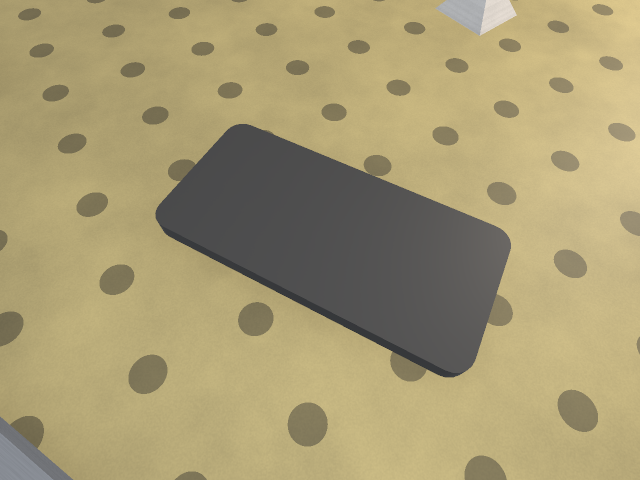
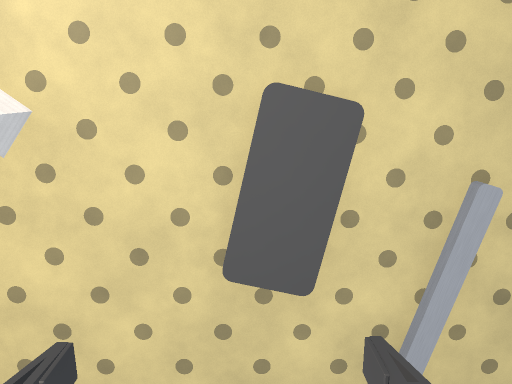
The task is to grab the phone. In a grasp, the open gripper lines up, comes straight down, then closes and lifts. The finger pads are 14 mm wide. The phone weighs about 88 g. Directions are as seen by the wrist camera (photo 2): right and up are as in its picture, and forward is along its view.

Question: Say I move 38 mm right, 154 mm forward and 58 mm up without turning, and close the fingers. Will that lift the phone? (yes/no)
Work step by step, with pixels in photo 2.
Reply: Open fingertips: [223, 193] and [355, 191]
Their height above the table: 4 mm
Way in: clear.
The fingers overlap it by 5 mm from their tips.
Width at the pads: 80 mm
Once gripped, the pads press on it about 15° from head-on.
Weight: about 88 g
Center of mass: [289, 194], 2 mm horizontally from the middle of where it's gripped
The pads can hold that.
Answer: yes
